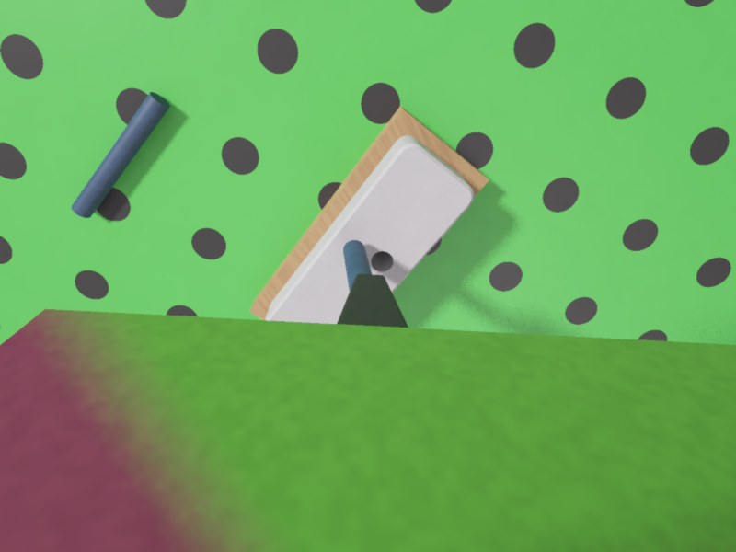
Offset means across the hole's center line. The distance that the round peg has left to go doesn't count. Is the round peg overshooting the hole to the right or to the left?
left
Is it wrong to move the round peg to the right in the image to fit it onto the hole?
No
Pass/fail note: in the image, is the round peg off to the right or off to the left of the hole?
Off to the left
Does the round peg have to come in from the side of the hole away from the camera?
No
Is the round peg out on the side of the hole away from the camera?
No
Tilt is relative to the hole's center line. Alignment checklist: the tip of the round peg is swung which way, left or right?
left
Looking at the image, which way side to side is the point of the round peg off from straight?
Left
